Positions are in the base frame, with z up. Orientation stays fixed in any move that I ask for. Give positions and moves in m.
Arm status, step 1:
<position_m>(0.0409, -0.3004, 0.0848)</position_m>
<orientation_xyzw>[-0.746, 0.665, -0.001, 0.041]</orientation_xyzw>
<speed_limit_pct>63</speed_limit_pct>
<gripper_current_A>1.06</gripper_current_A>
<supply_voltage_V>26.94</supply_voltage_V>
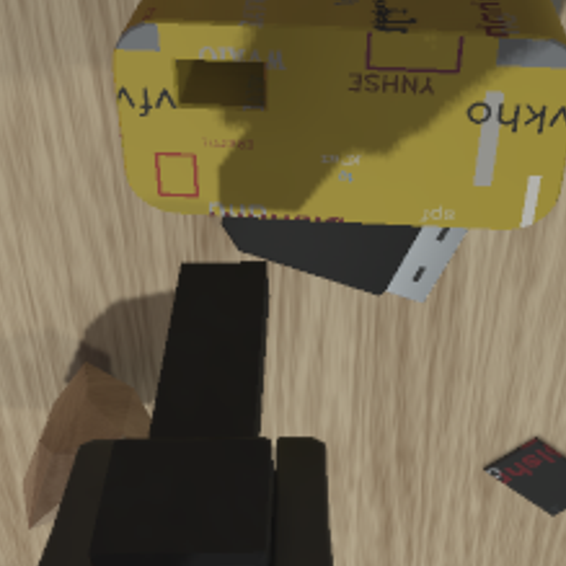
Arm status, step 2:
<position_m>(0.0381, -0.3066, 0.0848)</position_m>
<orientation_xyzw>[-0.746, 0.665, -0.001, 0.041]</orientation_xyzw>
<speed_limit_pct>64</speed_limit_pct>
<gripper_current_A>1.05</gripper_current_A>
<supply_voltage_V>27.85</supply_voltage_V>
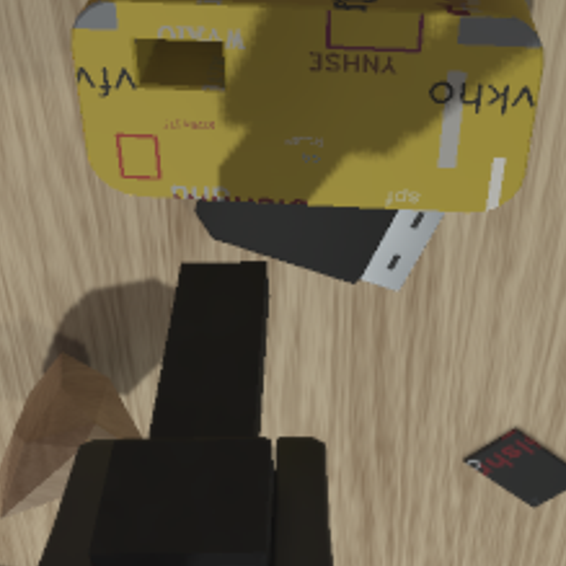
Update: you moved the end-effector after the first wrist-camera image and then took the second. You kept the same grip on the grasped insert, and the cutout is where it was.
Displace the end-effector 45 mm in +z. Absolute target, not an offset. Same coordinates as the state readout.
(0.0381, -0.3066, 0.1298)
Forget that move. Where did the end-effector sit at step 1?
(0.0409, -0.3004, 0.0848)
